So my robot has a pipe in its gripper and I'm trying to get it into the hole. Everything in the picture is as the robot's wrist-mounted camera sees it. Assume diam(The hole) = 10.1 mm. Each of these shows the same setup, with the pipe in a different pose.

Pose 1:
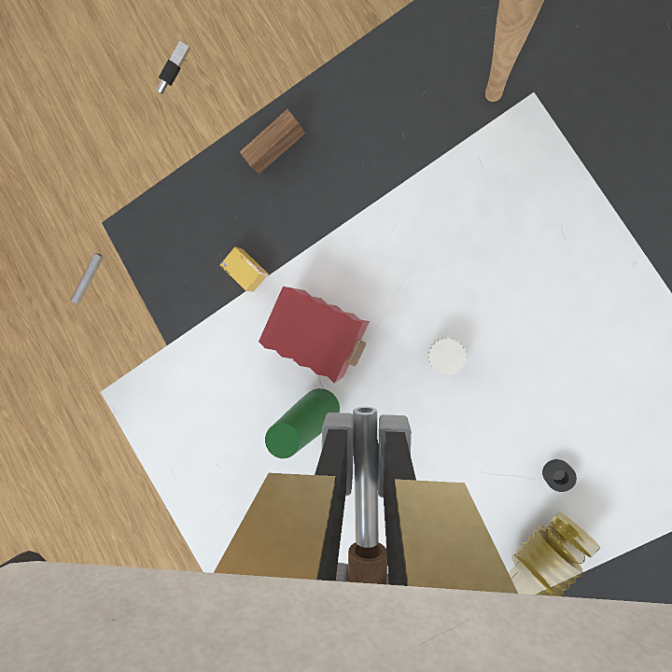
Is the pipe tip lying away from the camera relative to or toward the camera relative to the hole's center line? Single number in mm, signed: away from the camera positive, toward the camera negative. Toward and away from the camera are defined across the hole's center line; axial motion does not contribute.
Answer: -0.1
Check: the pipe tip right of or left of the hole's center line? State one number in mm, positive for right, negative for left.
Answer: -0.3
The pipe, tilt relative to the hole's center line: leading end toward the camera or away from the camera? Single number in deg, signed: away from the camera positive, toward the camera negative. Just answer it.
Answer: 2
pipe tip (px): (367, 540)
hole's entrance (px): (367, 550)
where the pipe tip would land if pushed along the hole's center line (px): (367, 550)

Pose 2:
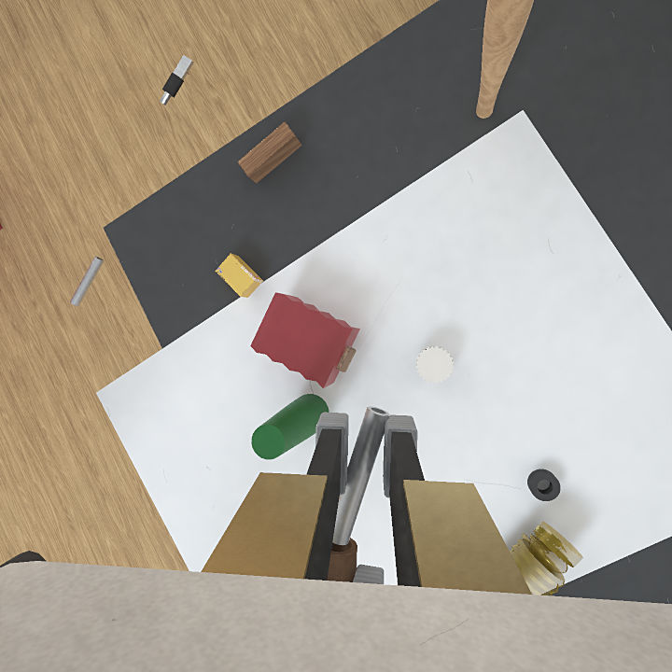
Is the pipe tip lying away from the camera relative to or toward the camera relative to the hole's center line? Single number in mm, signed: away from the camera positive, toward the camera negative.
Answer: -6.8
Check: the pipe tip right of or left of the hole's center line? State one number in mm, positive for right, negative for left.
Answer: -0.4
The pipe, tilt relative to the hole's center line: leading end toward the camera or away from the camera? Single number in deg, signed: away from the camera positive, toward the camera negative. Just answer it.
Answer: 1
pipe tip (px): (337, 537)
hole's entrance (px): (338, 544)
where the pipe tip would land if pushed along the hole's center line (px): (337, 554)

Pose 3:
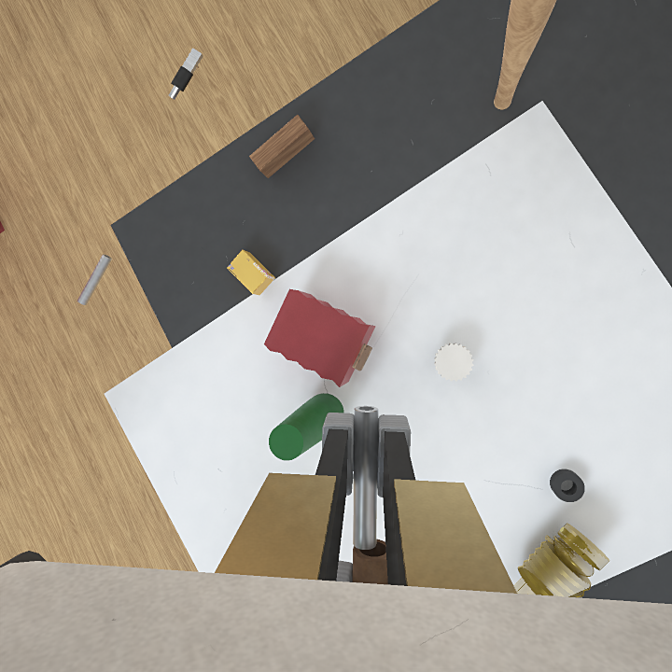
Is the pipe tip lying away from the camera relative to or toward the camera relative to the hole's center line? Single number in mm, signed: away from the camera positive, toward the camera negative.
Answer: 1.3
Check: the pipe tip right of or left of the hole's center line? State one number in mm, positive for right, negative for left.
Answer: -3.1
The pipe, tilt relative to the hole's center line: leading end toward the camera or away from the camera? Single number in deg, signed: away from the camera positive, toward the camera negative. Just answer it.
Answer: 0
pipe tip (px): (364, 543)
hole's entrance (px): (373, 548)
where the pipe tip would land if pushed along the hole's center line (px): (364, 546)

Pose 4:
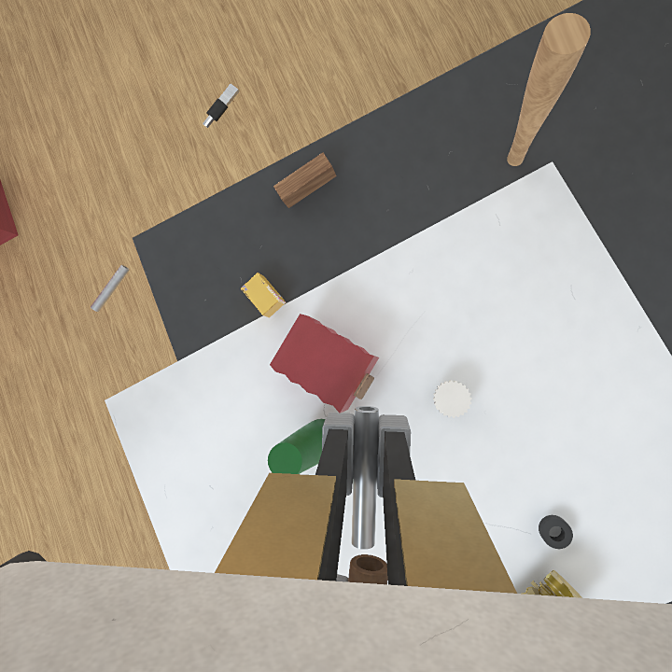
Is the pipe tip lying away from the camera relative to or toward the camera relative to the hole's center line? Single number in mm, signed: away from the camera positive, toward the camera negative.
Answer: -3.3
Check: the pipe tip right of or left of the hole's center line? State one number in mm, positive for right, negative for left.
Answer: -3.2
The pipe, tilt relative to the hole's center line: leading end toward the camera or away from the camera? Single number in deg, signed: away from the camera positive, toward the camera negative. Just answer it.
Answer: 5
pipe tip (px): (363, 542)
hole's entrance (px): (369, 563)
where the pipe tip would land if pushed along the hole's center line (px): (360, 566)
